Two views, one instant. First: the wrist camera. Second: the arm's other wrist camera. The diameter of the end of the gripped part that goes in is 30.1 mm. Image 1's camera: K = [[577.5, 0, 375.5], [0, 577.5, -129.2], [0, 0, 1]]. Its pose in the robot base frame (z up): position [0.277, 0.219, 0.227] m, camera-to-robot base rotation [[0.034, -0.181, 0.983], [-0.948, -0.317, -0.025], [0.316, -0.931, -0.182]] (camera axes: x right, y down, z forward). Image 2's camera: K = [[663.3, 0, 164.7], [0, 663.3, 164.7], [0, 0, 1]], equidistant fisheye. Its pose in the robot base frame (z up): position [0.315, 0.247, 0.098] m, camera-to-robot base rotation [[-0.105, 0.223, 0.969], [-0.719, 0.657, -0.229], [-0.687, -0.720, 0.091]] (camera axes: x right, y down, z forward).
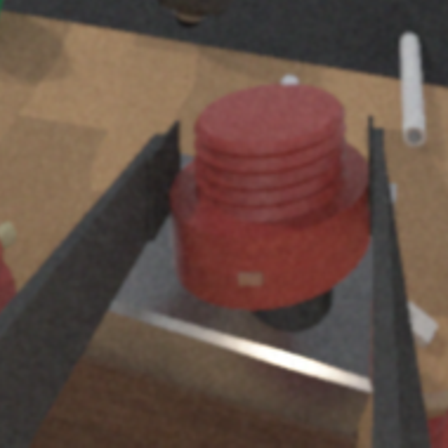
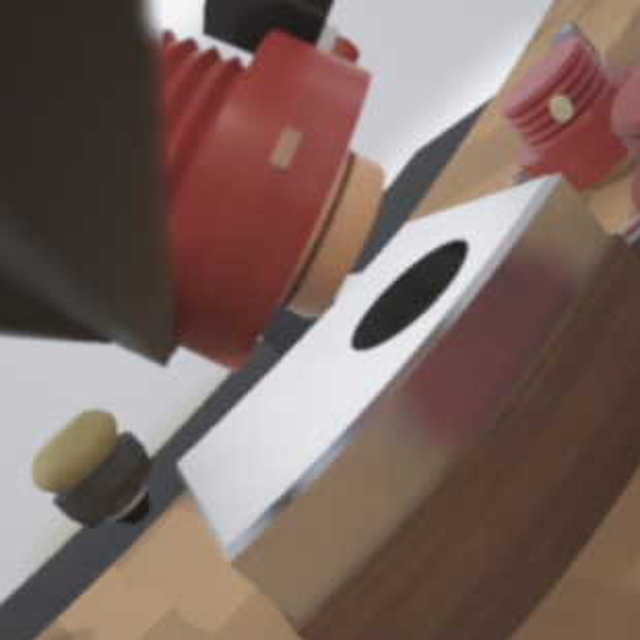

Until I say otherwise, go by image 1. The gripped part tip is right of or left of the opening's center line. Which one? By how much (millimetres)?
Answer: Left, 5.4 mm
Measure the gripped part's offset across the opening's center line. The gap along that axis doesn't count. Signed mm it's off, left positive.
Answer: 5.4 mm
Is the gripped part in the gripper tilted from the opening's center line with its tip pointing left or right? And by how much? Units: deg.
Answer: Right, 21°
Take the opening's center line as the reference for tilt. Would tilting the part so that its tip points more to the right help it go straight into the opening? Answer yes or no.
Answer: no
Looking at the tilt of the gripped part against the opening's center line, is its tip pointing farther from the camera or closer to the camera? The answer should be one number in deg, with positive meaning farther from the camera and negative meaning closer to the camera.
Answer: -8
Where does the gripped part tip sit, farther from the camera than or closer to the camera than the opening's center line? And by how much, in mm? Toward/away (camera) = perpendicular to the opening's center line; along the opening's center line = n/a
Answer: Closer, 14.4 mm
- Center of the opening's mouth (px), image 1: (287, 283)
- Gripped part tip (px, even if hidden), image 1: (275, 265)
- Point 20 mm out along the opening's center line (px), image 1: (305, 233)
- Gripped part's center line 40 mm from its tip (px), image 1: (271, 133)
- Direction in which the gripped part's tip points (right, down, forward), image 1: [0.02, 1.00, 0.01]
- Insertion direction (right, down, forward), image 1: [-0.32, 0.93, 0.18]
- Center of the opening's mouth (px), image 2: (408, 294)
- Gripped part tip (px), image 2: (350, 243)
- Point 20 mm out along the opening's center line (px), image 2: (344, 224)
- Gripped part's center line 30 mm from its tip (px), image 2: (198, 174)
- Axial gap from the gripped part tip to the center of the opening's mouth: 19.1 mm
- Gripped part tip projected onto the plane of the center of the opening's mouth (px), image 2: (418, 317)
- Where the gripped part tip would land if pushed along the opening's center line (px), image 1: (257, 315)
